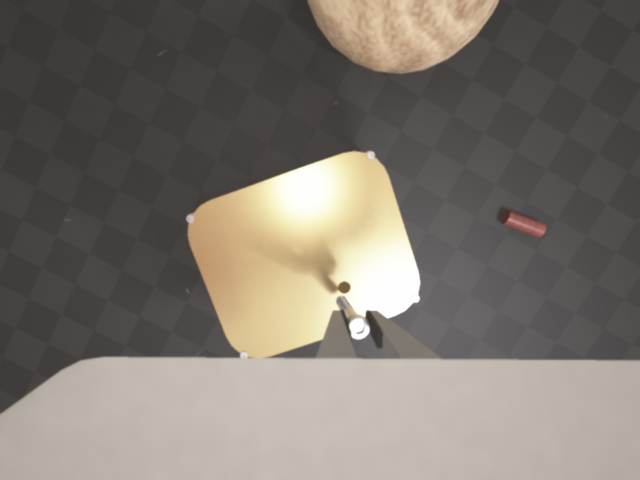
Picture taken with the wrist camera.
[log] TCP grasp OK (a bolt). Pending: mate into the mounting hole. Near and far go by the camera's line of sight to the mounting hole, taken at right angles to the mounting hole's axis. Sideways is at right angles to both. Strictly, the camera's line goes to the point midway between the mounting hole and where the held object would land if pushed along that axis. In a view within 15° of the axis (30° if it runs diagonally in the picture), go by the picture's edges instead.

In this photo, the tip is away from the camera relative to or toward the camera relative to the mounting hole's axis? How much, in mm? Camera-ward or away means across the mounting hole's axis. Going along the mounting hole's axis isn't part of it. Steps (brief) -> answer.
Tip at (341, 300), mounting hole at (344, 287)
Gap along the axis ≈ 9.3 mm
Pushed straight in, it lands at (339, 295)
Its miss has a component of 5.6 px away from the camera
Scale that way ≈ 1.85 px/mm
Offset = 5.6 / 1.85 = 3.0 mm
Final answer: Away, 3.0 mm

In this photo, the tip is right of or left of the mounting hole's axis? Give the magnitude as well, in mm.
Left, 4.0 mm
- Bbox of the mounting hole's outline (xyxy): [337, 281, 351, 294]
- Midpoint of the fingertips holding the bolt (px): (354, 316)
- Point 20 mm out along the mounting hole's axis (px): (349, 298)
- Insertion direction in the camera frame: [0.00, -0.14, 0.99]
